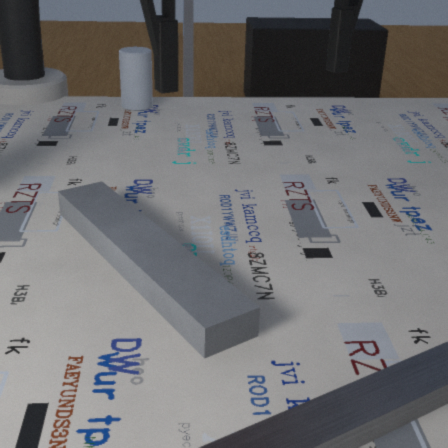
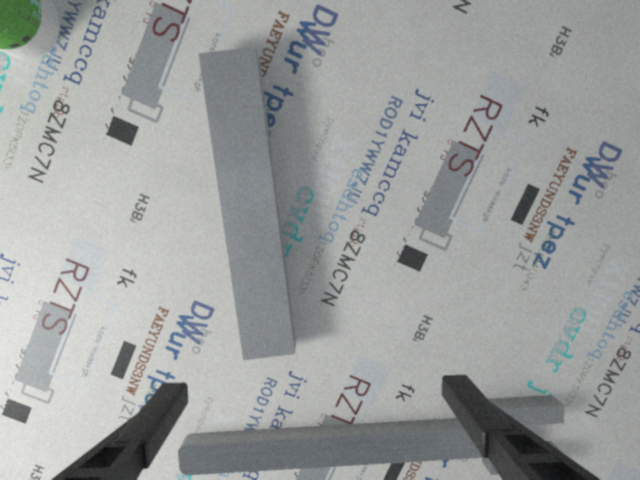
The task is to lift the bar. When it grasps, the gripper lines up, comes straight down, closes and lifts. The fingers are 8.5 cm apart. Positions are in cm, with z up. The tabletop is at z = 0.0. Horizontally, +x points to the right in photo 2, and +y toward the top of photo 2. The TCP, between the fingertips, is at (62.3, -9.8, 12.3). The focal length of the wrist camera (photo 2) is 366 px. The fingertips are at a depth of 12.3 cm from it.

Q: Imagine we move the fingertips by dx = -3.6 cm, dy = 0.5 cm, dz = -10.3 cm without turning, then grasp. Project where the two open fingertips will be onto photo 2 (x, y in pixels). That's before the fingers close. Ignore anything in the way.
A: (184, 298) and (324, 294)

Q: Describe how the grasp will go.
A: The fingers miss it, and close on air.

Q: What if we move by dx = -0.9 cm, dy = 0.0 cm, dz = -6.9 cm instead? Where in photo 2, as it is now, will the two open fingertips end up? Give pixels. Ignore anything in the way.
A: (215, 324) and (378, 320)

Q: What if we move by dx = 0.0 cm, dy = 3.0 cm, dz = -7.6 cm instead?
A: (234, 265) and (393, 262)

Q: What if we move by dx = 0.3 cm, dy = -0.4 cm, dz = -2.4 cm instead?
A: (217, 371) and (428, 365)

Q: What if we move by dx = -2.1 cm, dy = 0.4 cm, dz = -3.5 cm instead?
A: (166, 340) and (364, 335)

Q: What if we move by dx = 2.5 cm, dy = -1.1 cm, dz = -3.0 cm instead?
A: (273, 381) and (474, 375)

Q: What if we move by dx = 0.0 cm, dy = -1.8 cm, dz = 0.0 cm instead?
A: (190, 443) and (439, 435)

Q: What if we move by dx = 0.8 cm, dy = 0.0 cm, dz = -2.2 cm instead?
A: (227, 363) and (441, 358)

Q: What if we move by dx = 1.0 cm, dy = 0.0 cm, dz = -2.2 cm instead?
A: (233, 363) and (447, 358)
